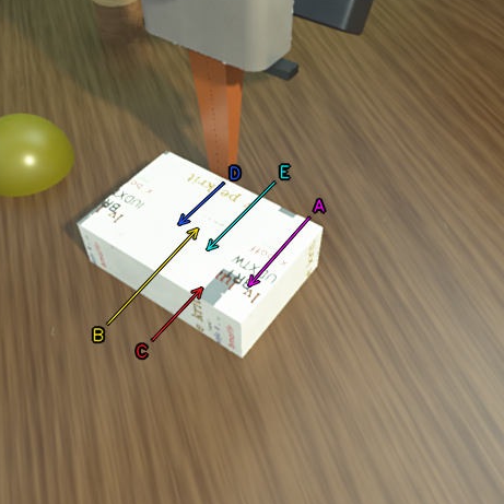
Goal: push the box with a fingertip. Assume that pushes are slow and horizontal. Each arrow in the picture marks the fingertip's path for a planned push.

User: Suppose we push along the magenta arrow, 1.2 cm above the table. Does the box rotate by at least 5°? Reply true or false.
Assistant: true
